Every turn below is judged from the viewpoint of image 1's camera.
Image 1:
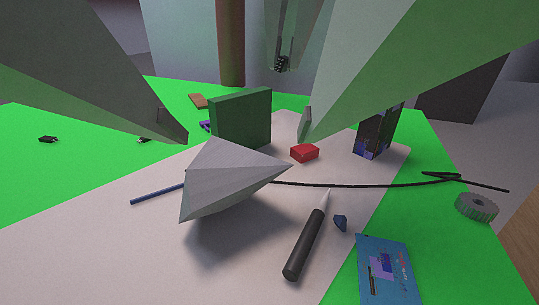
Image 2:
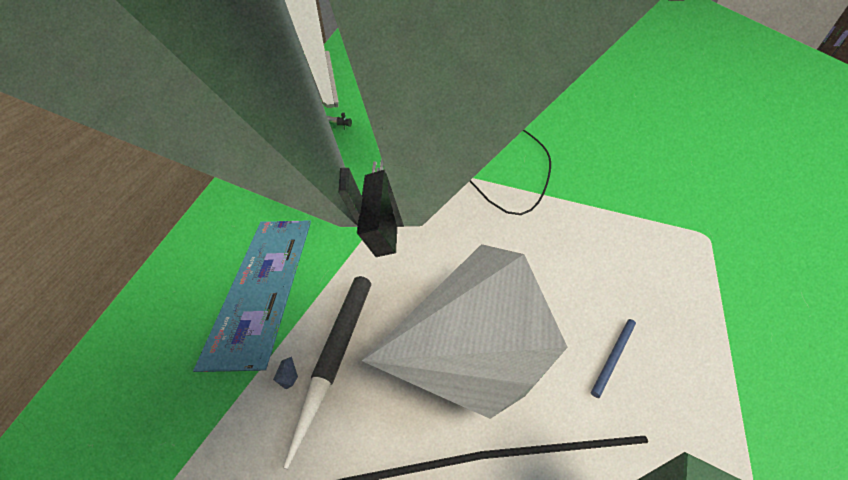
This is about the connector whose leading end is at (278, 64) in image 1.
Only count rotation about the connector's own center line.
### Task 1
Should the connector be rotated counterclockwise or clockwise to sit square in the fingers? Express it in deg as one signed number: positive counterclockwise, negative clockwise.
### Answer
19

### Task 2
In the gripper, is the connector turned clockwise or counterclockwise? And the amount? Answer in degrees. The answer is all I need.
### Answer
Clockwise, 19°

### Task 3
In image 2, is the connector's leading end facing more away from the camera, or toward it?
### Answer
Away
